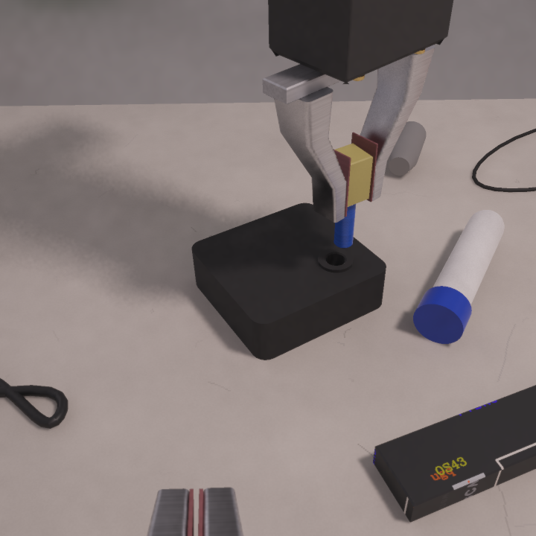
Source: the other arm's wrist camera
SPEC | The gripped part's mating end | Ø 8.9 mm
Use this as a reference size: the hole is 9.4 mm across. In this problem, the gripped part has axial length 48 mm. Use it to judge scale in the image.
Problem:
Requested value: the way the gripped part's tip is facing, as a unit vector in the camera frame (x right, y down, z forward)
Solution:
[0.02, 0.76, 0.65]
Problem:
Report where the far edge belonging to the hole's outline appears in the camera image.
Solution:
[336, 252]
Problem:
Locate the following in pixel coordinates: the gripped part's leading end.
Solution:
[343, 243]
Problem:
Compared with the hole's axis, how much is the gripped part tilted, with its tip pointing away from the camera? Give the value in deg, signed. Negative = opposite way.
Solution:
1
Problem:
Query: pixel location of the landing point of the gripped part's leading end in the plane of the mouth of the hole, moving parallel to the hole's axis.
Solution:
[342, 258]
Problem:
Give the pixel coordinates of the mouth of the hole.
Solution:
[335, 258]
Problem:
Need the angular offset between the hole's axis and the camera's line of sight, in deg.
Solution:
52
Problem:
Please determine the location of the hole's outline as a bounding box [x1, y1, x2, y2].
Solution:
[325, 252, 345, 264]
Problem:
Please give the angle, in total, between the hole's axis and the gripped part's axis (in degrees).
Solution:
1
